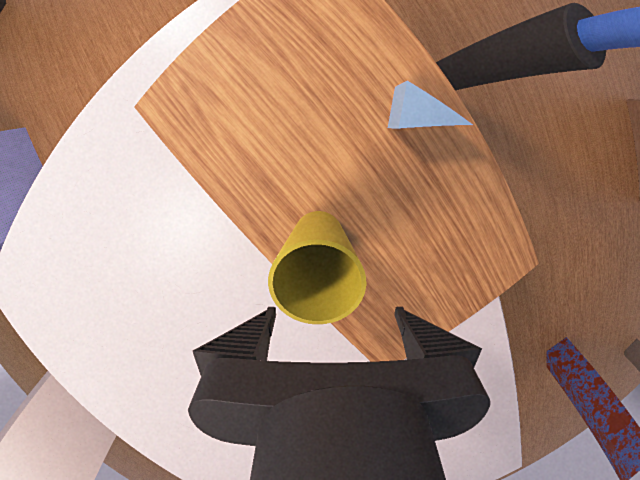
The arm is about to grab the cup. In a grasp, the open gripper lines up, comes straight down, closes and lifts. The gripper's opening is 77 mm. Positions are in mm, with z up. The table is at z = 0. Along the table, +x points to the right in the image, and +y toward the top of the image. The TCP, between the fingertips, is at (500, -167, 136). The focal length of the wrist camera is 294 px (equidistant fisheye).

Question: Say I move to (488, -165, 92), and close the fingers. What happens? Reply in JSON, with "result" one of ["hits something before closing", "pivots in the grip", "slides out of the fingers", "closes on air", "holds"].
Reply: {"result": "holds"}

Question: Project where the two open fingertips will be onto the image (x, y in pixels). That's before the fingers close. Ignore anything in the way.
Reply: (267, 274) and (367, 275)

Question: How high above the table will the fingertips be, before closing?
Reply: 92 mm
